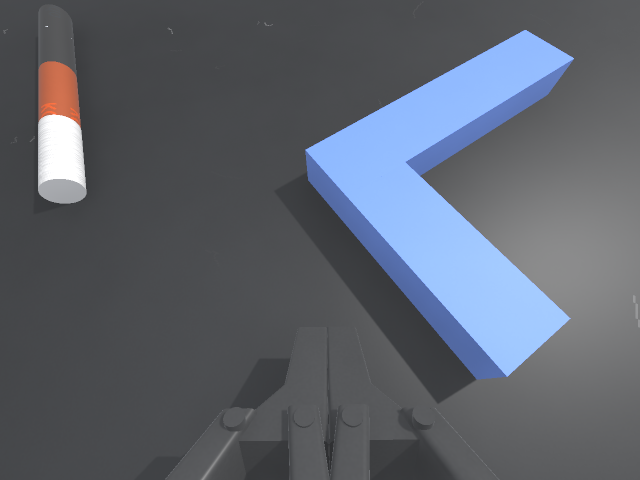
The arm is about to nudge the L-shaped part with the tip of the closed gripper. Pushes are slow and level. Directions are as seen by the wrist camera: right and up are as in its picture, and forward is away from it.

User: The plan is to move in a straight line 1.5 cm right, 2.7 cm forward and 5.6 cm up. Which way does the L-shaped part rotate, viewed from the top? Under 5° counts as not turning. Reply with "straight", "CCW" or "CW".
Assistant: CW
